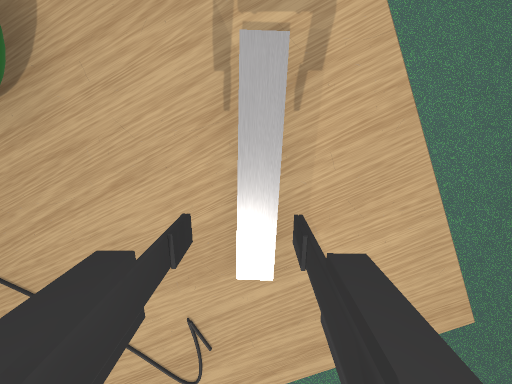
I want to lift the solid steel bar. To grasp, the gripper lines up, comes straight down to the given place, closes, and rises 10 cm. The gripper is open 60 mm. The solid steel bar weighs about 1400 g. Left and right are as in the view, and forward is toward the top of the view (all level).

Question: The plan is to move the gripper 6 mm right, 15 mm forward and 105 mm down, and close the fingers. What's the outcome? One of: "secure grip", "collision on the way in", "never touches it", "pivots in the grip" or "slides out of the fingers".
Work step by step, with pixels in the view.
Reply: Open fingertips: (227, 172) and (284, 172)
Their height above the table: 9 mm
Way in: clear.
The fingers overlap it by 8 mm from their tips.
Width at the pads: 43 mm
Once gripped, the pads press on it head-on.
Weight: about 1400 g
Center of mass: (258, 172), 1 mm horizontally from the middle of where it's gripped
The pads can hold that.
Answer: secure grip

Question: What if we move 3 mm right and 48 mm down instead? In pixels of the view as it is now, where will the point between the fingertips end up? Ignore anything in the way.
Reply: (251, 202)

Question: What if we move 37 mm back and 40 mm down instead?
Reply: (247, 249)

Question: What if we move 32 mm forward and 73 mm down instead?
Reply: (248, 160)

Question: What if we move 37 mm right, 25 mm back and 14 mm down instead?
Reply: (298, 253)
